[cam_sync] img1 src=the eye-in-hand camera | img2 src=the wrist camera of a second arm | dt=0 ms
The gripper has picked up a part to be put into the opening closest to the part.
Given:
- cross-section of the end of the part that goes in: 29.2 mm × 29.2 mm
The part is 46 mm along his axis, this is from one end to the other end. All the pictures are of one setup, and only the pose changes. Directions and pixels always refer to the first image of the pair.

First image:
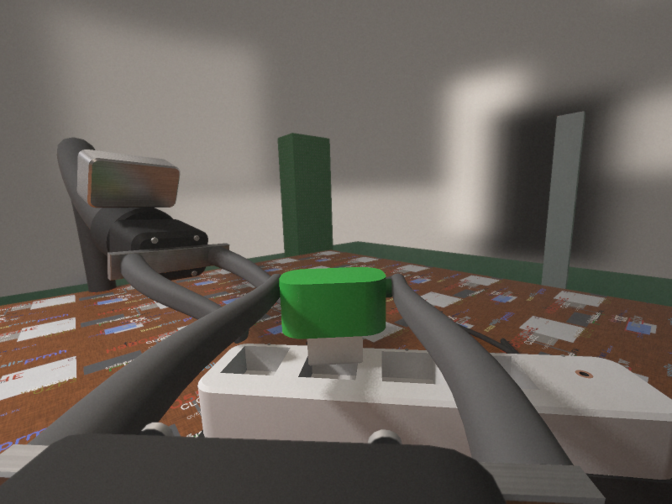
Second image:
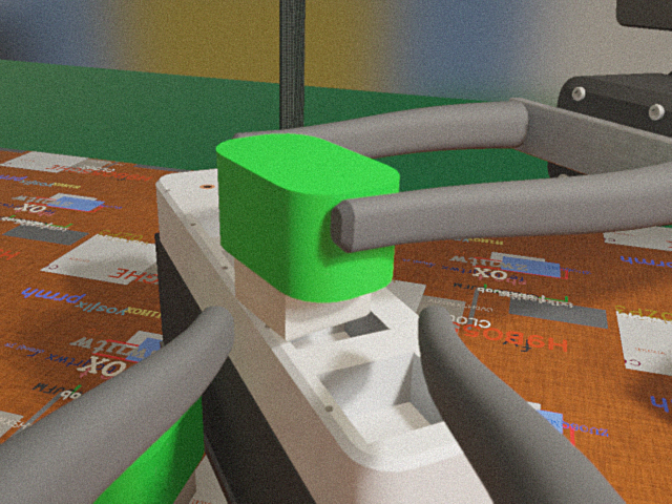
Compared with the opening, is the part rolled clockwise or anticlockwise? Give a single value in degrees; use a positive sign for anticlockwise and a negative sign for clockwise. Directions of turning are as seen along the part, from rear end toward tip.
10.1

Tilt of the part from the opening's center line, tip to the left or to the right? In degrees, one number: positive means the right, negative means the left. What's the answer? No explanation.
0.0

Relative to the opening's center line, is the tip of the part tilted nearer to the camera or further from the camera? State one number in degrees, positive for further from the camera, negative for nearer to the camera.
0.0

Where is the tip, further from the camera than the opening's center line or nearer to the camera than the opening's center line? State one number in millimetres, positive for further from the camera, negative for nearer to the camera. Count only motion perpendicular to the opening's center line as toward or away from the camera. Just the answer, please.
6.4

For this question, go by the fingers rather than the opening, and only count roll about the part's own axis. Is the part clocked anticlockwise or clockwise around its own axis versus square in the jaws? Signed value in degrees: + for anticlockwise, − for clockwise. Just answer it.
6.4

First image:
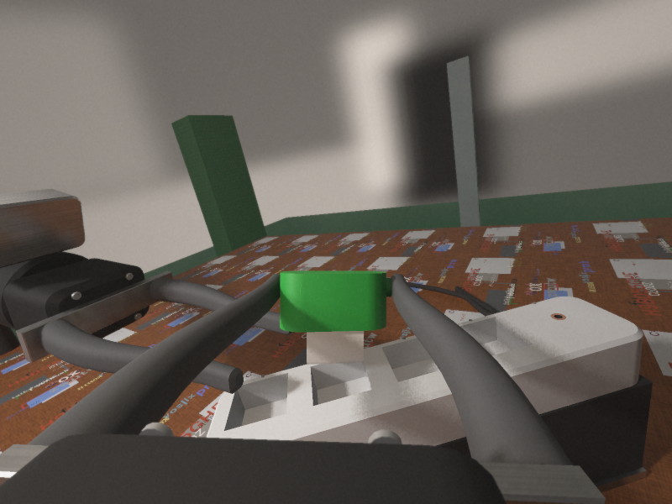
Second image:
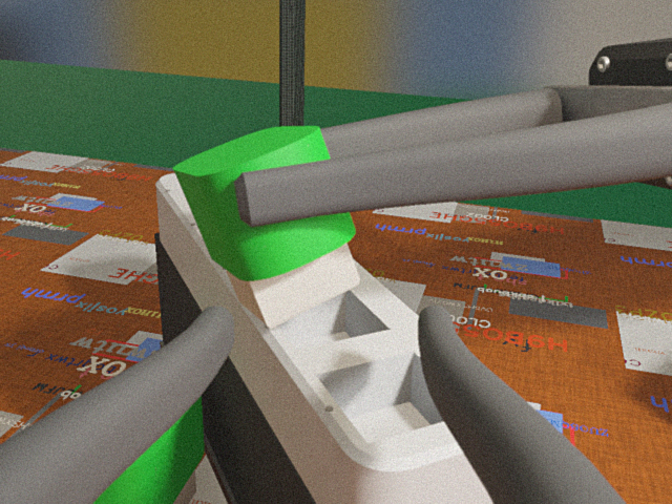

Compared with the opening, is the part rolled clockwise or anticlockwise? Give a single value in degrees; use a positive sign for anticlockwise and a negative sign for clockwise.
0.0

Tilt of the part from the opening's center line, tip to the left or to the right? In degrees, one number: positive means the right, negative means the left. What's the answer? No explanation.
-14.3

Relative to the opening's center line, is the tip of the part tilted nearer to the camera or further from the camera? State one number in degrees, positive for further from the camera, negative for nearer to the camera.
-16.6

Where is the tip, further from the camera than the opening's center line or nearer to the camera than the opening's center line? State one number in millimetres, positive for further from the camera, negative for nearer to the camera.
8.4

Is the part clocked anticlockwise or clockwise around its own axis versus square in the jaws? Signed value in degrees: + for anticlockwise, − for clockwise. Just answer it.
10.2

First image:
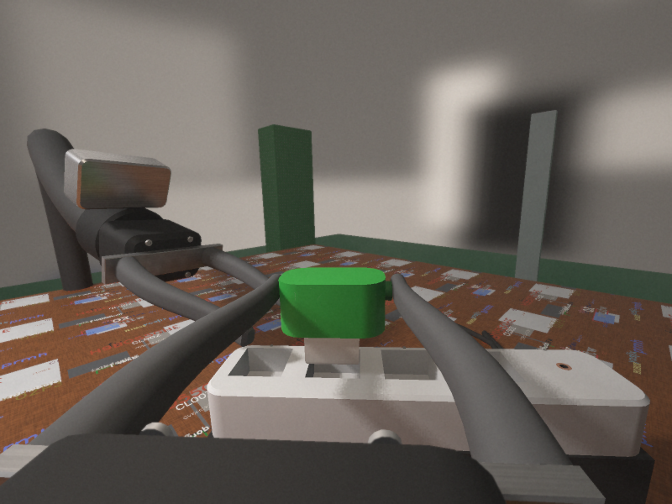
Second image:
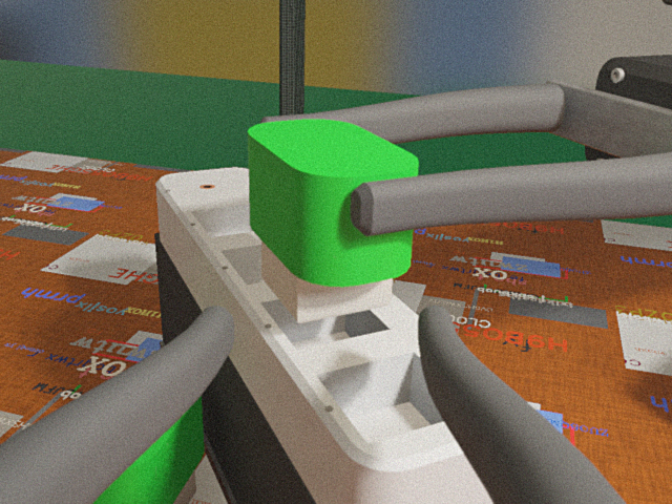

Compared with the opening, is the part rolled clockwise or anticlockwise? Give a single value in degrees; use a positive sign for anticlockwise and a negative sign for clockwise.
0.0

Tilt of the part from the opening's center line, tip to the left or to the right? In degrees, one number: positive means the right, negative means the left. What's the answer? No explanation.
0.0

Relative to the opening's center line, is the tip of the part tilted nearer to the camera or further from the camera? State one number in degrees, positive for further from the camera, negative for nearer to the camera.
0.0

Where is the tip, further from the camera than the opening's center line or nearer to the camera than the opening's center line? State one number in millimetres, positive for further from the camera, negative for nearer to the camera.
0.0

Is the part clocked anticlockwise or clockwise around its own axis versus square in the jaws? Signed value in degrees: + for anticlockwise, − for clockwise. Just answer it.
0.0

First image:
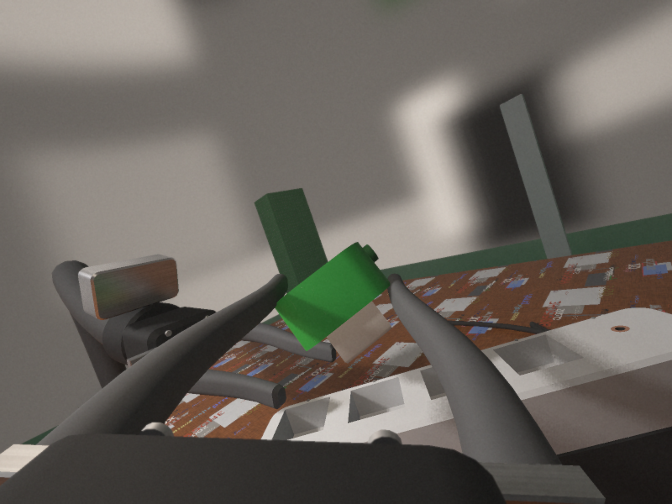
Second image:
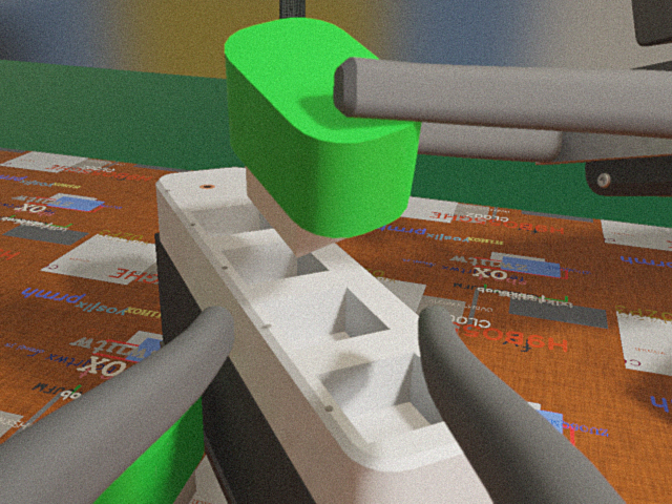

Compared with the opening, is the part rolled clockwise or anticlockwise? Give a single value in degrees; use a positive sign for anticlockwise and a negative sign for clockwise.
8.5

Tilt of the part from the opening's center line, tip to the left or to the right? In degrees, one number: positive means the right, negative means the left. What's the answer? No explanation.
18.4

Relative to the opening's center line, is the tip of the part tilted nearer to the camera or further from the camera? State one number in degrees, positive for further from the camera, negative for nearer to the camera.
-10.5

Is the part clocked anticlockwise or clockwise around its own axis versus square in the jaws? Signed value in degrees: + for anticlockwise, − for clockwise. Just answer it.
2.6

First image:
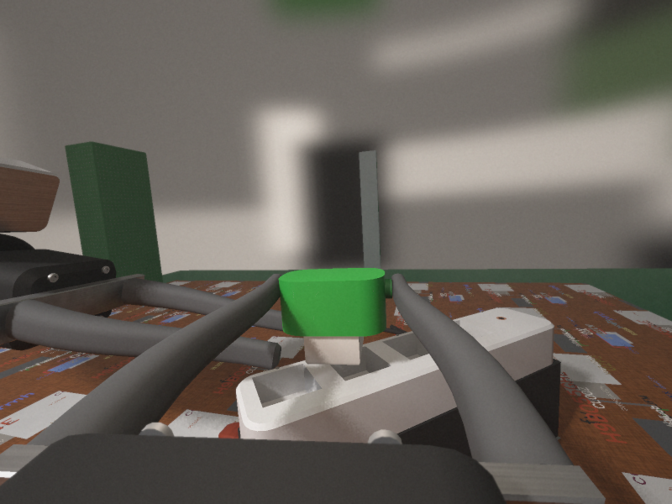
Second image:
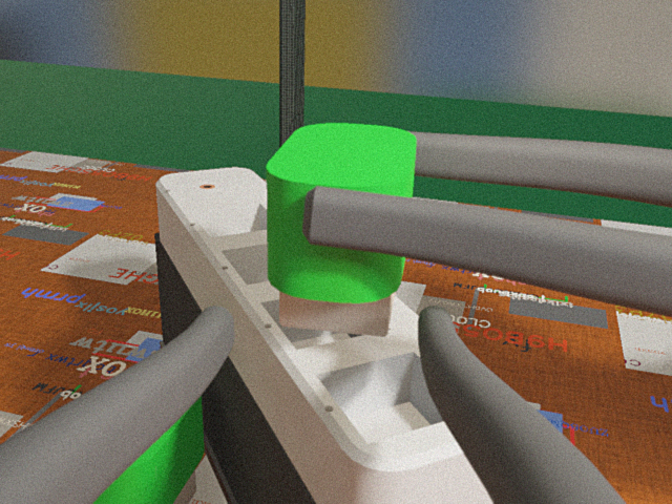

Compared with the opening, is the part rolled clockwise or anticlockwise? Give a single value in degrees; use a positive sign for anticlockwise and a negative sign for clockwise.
-34.0

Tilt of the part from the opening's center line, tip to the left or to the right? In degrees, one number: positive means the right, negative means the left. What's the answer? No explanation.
0.0

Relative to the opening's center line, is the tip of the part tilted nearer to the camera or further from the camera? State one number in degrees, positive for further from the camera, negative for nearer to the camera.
0.0

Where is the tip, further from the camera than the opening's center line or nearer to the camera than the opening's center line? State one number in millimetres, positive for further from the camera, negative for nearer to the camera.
-5.1

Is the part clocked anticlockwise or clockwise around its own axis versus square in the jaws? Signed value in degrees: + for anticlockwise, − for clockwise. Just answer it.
-4.6
